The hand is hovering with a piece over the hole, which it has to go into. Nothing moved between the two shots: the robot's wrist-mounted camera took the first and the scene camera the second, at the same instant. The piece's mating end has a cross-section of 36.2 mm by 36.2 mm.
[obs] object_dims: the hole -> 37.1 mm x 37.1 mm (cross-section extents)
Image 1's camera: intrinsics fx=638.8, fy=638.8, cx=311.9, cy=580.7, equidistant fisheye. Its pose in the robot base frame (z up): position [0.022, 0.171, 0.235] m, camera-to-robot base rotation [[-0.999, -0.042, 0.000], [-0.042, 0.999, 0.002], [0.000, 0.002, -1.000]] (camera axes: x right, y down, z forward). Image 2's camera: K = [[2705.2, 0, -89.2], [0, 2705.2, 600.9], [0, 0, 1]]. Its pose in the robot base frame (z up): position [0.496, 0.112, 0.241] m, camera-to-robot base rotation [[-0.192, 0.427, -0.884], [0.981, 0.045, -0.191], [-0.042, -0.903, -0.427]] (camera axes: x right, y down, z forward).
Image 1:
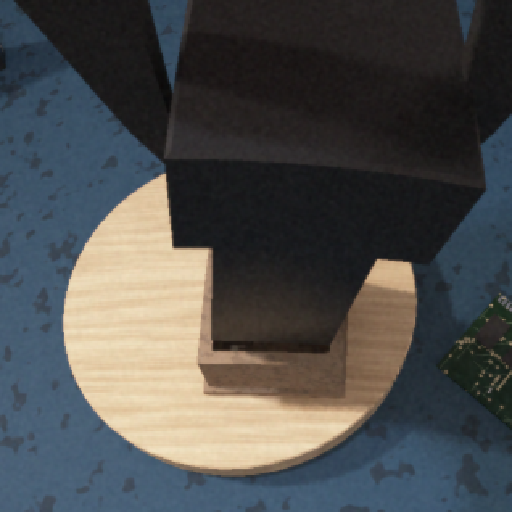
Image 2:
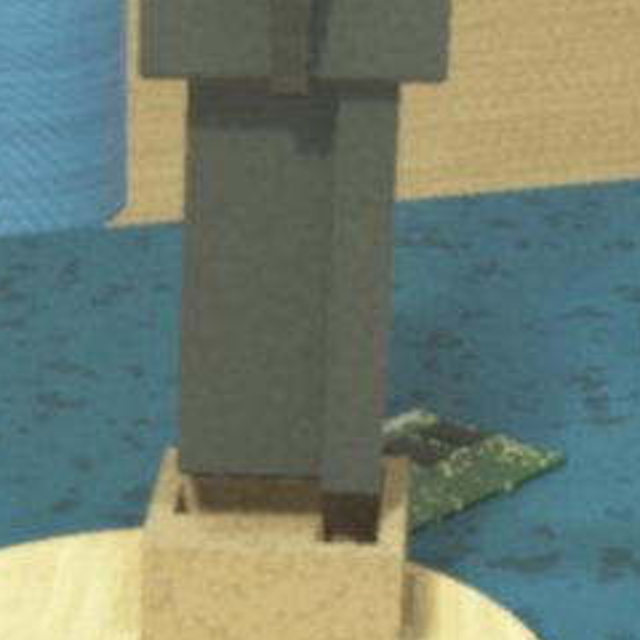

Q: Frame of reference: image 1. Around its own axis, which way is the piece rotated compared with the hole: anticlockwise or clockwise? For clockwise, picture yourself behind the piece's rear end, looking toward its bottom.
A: Anticlockwise

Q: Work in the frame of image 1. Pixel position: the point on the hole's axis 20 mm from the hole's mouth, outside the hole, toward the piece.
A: [269, 270]

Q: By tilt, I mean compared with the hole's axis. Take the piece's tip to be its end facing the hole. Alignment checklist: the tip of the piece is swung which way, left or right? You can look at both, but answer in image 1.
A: left

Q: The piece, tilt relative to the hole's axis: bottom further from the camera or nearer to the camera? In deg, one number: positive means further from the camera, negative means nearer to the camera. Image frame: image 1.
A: 2

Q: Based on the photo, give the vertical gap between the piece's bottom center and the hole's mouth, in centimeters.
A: 0.58 cm

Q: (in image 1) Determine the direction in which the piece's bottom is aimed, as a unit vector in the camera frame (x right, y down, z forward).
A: [-0.15, -0.02, 0.99]

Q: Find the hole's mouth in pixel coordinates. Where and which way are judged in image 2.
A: [278, 499]

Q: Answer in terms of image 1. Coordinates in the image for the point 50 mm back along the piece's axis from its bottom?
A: [291, 208]

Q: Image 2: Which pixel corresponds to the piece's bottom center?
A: [278, 470]

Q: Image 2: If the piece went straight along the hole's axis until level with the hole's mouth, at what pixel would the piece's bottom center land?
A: [277, 500]

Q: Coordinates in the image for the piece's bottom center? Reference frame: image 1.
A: [271, 290]

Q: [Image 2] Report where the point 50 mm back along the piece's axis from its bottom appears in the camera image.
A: [289, 195]

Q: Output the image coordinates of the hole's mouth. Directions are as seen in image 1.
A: [273, 298]

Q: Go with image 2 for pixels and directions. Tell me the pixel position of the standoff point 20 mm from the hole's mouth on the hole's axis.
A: [280, 397]

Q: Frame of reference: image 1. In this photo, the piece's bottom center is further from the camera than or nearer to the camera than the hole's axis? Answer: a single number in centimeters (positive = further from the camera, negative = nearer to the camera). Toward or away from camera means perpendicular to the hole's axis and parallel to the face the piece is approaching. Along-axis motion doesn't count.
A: 0.02

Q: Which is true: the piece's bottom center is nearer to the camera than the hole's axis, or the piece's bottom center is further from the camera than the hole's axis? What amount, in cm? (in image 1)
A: Further, 0.02 cm

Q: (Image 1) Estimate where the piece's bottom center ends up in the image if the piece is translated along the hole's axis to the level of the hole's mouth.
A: [272, 298]

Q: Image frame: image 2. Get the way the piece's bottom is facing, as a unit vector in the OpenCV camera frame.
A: [0.00, 0.96, 0.29]
